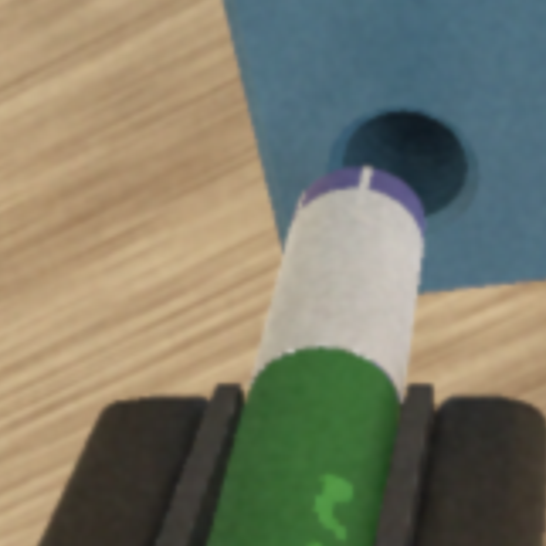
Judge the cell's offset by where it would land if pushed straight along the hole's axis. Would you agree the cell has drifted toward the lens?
Yes
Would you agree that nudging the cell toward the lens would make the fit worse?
Yes
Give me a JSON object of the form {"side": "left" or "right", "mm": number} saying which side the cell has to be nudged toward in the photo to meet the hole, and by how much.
{"side": "right", "mm": 2.5}
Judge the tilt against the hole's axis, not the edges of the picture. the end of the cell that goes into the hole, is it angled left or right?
left
